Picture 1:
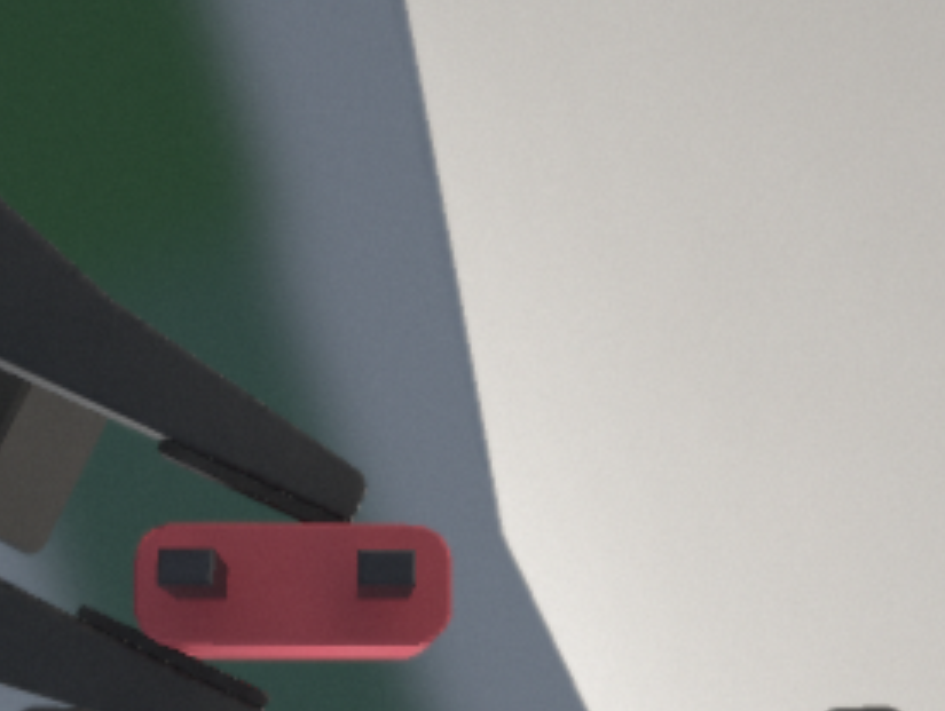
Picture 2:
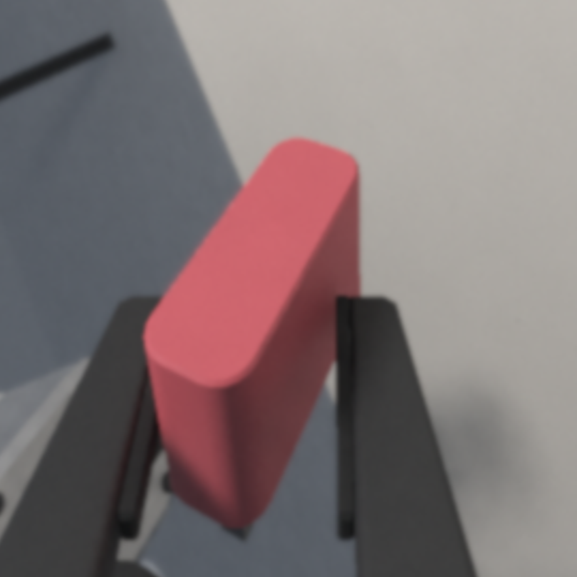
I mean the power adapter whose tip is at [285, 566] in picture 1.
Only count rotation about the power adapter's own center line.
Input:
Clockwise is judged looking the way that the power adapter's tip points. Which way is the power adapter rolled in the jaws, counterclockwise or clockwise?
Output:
Clockwise
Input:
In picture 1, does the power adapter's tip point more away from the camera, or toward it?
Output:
Toward
